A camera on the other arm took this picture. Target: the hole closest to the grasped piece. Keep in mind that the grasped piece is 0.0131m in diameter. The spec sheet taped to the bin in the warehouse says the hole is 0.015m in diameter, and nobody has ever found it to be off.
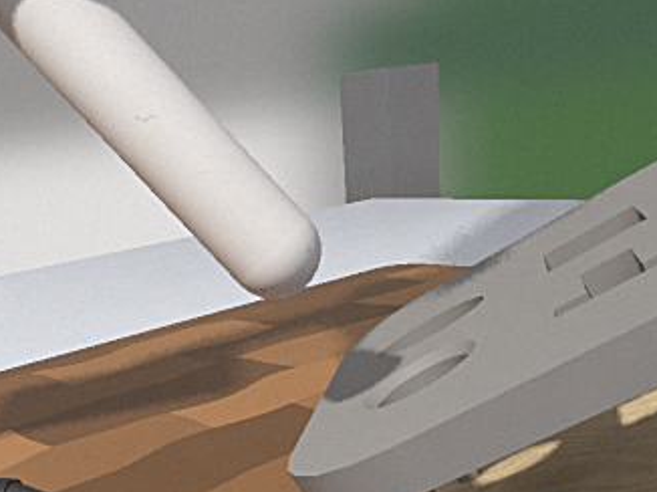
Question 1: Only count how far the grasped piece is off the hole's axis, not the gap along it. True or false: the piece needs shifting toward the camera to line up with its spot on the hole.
False
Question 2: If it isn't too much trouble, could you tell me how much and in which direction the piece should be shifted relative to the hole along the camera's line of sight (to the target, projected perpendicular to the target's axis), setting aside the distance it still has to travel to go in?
2.8 mm away from the camera
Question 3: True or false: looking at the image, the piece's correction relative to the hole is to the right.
True
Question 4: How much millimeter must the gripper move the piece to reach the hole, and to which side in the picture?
6.7 mm to the right
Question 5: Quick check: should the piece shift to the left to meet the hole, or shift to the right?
It should shift to the right.
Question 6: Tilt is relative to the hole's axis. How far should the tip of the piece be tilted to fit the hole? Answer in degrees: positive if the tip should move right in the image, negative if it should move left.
-10.6°
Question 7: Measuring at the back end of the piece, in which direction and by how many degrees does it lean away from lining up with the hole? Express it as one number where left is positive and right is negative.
+10.6°
